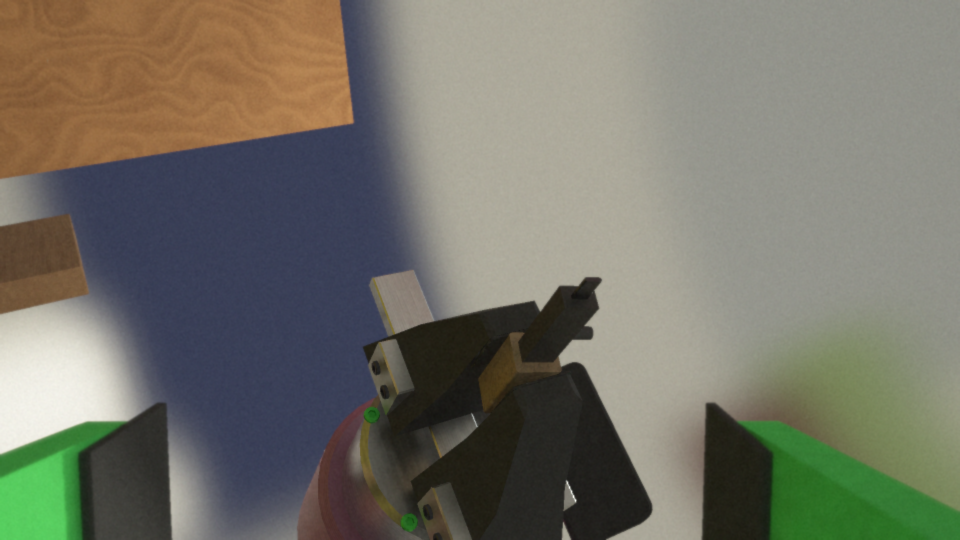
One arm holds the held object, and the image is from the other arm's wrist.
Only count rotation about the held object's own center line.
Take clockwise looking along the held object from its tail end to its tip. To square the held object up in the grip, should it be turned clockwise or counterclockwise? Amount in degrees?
Clockwise, 15 degrees
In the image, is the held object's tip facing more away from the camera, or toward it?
Toward
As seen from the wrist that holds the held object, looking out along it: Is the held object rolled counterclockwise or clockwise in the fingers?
Counterclockwise
